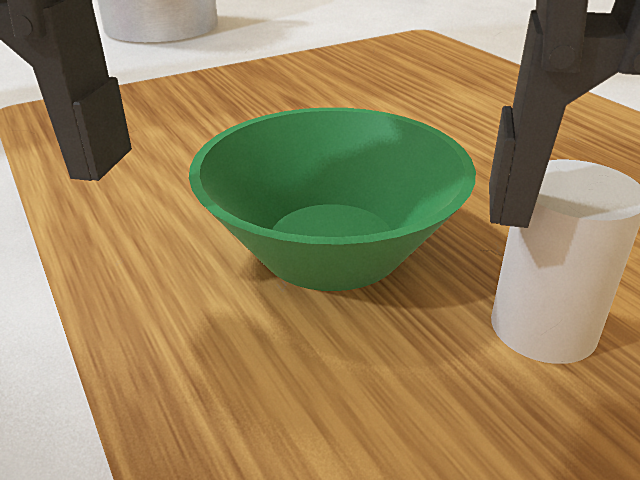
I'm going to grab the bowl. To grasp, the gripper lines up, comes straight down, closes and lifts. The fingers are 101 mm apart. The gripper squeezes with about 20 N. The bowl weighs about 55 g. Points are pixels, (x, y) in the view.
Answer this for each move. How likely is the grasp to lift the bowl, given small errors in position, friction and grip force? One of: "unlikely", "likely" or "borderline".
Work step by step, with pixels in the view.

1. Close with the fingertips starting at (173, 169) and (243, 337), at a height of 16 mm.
Way in: clear.
The fingers overlap it by 18 mm from their tips.
They meet a corner or a slope.
That's too steep for friction to hold.
Answer: unlikely
